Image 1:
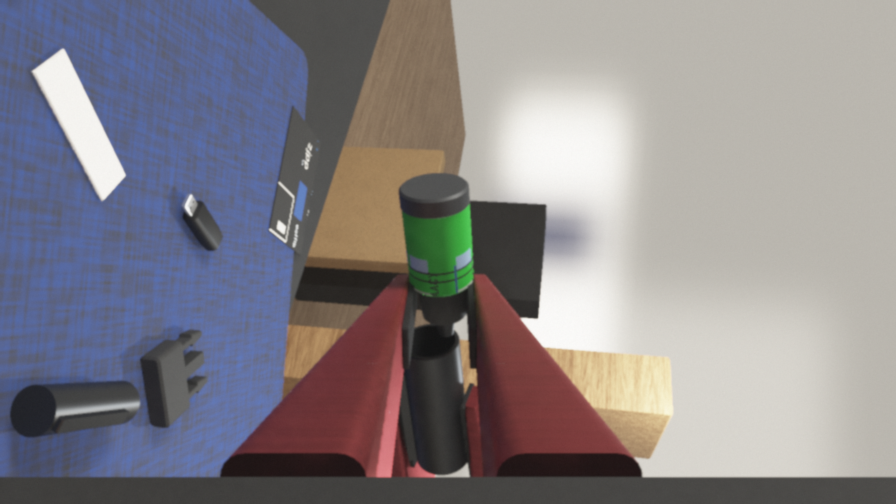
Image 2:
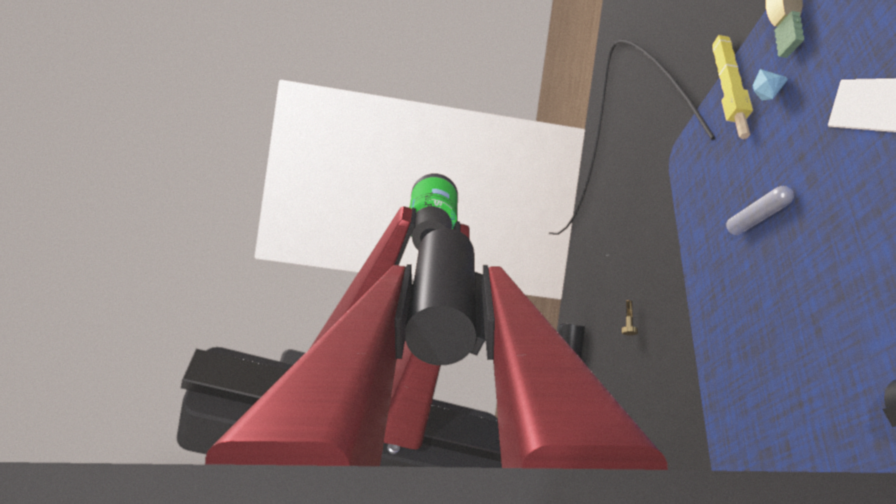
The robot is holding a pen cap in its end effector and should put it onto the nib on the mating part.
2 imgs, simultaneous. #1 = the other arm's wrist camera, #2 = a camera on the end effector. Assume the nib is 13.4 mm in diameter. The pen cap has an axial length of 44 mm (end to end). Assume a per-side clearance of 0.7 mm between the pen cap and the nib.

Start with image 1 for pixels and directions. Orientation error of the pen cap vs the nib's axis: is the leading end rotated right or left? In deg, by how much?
1 degree left
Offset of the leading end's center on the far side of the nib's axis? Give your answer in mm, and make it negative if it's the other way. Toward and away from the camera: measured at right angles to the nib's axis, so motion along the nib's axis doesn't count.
2
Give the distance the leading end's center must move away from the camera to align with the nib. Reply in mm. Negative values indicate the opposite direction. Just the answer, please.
-2
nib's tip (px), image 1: [446, 332]
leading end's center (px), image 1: [429, 340]
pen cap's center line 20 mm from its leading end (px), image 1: [436, 394]
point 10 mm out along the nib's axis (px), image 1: [448, 361]
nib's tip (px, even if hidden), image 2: [429, 247]
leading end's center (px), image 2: [446, 253]
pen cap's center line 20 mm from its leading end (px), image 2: [444, 286]
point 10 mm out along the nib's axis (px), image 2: [428, 262]
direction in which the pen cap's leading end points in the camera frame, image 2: [0.03, -0.44, 0.90]
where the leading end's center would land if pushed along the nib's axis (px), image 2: [446, 248]
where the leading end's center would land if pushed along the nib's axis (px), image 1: [428, 330]
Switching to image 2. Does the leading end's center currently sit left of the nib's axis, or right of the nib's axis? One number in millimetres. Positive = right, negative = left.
5
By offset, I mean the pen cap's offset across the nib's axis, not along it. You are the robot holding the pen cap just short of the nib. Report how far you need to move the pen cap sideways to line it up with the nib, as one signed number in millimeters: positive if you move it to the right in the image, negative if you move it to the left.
-5 mm
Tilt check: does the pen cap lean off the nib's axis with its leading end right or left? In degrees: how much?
1 degree right
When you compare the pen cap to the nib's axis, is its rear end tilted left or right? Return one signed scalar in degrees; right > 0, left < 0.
-1
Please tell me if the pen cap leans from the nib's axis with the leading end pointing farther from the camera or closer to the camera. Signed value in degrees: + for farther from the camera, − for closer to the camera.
0
